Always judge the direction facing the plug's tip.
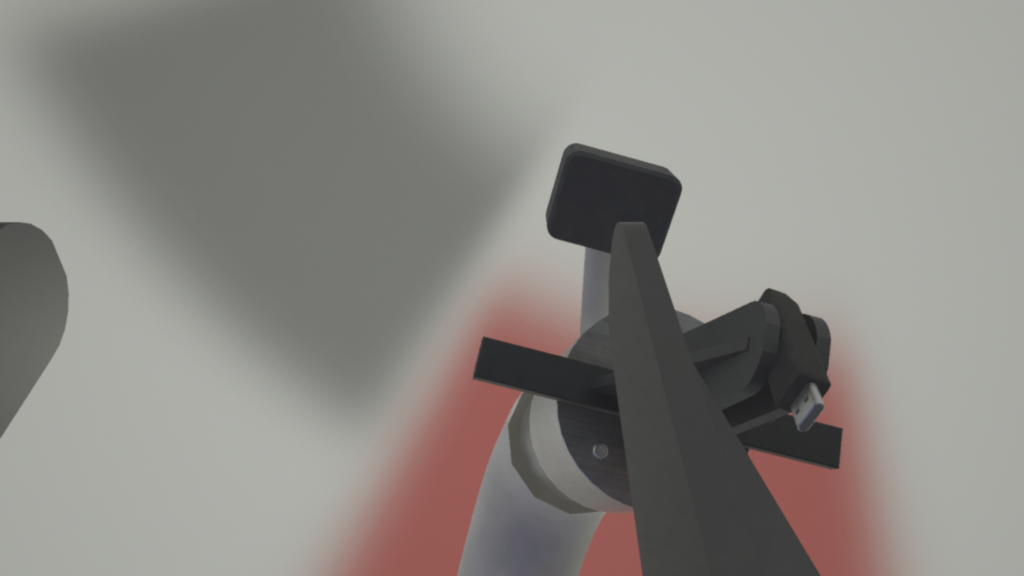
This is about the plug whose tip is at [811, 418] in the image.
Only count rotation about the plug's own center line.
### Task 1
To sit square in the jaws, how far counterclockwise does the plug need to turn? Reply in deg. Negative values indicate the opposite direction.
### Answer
5
